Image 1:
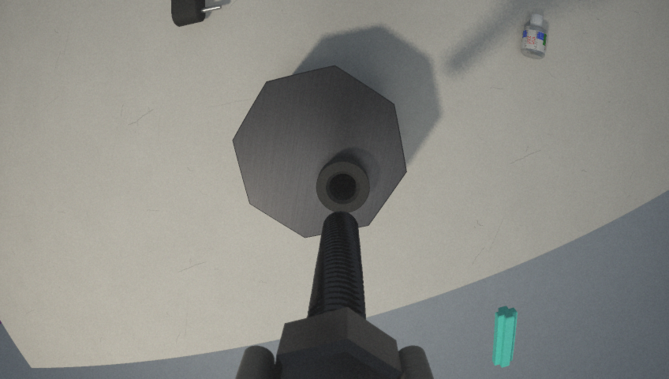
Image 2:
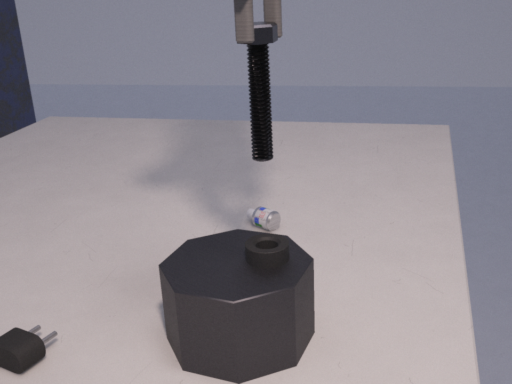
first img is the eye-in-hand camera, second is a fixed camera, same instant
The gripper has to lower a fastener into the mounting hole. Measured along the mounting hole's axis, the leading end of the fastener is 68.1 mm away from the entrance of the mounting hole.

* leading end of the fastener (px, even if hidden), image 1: (340, 227)
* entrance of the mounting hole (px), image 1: (342, 187)
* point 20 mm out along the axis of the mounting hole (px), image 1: (342, 196)
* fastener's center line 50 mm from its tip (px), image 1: (338, 284)
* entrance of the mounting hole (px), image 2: (266, 242)
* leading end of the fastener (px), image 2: (262, 158)
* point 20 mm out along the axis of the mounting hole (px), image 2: (265, 218)
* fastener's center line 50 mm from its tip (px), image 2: (259, 90)
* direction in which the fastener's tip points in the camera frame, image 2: [0.05, 0.93, 0.35]
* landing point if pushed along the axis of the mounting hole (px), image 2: (266, 243)
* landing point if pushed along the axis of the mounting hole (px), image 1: (341, 187)
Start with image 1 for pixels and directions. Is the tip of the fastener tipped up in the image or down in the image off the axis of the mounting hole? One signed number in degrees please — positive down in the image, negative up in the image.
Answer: 0
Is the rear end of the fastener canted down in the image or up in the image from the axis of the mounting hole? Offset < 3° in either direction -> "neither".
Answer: neither
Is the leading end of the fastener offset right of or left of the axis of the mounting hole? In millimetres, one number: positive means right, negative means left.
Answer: -0.6
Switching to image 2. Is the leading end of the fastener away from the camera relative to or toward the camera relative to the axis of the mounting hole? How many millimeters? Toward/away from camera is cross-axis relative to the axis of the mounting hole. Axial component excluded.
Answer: toward, 0.5 mm
